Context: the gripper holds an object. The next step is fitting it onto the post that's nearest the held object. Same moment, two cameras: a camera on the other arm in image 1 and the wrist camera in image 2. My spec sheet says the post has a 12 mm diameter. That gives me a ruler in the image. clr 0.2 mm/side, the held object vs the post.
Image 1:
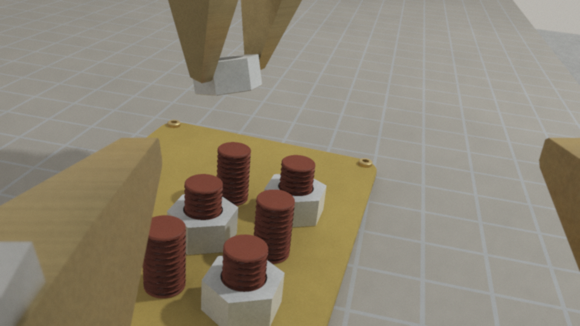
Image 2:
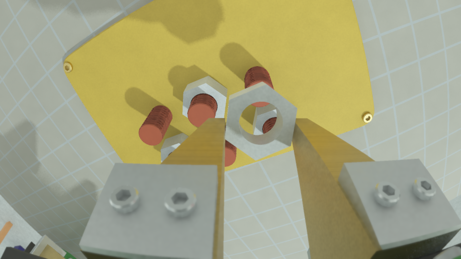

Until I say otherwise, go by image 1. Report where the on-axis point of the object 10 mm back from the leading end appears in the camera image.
(224,59)
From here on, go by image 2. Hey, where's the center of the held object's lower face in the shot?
(257,116)
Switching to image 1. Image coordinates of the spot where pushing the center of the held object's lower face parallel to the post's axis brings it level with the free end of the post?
(226,149)
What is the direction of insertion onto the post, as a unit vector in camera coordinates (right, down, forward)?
[-0.09, 0.89, 0.45]
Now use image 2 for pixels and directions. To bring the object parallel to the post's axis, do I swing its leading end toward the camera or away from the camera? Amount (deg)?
toward, 15°
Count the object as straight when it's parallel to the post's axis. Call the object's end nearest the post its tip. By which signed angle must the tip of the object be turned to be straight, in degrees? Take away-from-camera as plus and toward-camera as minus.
-15°
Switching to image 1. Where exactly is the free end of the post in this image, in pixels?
(234,148)
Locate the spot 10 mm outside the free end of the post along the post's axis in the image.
(235,122)
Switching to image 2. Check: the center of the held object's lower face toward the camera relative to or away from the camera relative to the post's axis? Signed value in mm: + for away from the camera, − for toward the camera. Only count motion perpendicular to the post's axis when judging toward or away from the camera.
-2
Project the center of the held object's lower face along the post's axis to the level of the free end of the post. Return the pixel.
(254,90)
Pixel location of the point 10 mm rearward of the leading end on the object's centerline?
(261,123)
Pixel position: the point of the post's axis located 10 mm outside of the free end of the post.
(261,105)
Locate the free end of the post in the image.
(260,94)
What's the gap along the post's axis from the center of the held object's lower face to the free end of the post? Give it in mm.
22 mm
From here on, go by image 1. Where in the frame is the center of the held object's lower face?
(229,89)
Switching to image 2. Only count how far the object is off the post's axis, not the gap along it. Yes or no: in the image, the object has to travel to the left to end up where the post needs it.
No
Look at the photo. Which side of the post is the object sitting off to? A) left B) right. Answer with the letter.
A
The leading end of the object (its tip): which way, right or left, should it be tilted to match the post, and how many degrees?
Right, 5°
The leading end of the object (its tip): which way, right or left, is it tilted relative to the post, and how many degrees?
Left, 5°
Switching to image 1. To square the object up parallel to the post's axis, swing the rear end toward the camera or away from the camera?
toward
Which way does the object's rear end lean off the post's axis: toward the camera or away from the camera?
away
